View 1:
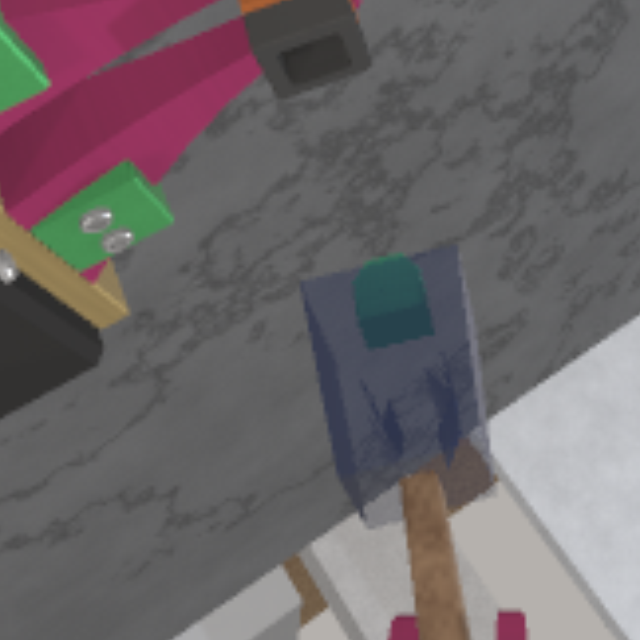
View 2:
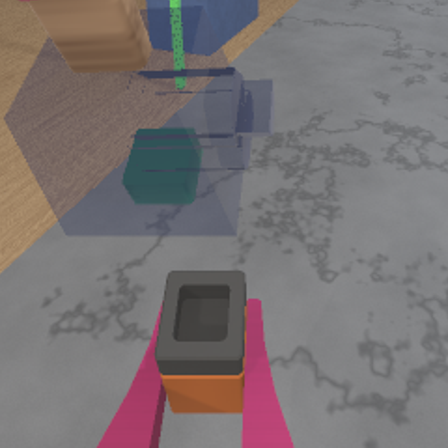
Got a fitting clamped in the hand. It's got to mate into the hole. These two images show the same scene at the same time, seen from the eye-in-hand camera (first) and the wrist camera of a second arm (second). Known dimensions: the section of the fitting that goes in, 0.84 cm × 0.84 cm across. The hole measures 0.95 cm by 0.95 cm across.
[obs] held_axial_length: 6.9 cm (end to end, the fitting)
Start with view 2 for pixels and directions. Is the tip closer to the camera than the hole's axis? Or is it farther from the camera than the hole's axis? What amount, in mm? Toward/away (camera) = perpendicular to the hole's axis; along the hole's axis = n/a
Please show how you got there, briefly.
View 2: tip at (175, 187), hole at (202, 311)
View 1: tip at (387, 266), hole at (315, 60)
Let g be the gap along the axis, d the offset away from view 2's camera, and s the offset to the right in view 2
s ≈ -0.9 mm
In view 2 it looks 15.8 mm out along the axis: 0.41 g + 0.91 d + 0.01 s = 15.8
In view 1 it looks 27.6 mm out along the axis: 0.82 g - 0.21 d + 0.53 s = 27.6
Solving: g = 34.7 mm, d = 1.7 mm
=> farther, 1.7 mm
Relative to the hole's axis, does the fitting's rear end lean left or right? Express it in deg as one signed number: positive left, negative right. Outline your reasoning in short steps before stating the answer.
Tip at (175, 187)
30 mm back along its center line: (104, 42)
If it were straight, that would be at (146, 19)
The difference has a component of 44.9 px left
At about 9.73 px/mm, that's 44.9 / 9.73 = 4.6 mm
Its rear end leans asin(4.6 / 30) = 9° that way, so its tip points right
=> 9
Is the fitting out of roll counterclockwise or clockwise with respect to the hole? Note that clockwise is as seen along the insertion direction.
clockwise
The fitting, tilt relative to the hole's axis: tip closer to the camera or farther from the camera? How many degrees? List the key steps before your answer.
If it were straight, the fitting would be seen about 36° from end-on
It's seen about 33° from end-on
Its rear end leans 36 - 33 = 3° closer to the camera, so its tip points farther from the camera
=> farther, 3°
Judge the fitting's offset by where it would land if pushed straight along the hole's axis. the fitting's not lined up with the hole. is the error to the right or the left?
to the left
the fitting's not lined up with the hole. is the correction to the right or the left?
to the right
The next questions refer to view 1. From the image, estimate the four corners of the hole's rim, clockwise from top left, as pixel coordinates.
(274, 54), (339, 31), (353, 65), (292, 87)
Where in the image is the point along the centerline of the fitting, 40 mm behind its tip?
(441, 610)
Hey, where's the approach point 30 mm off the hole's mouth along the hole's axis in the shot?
(369, 241)
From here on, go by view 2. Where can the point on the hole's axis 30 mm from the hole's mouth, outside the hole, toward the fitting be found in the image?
(186, 214)
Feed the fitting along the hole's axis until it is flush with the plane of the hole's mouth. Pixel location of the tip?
(195, 303)
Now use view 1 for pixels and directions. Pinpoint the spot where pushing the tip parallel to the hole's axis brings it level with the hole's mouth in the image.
(321, 52)
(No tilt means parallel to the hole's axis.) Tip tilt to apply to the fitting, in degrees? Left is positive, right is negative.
+7°
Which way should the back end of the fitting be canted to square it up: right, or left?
It should be canted right.
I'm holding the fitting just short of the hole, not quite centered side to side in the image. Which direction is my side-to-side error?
Rightward.
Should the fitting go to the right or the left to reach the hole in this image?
The left
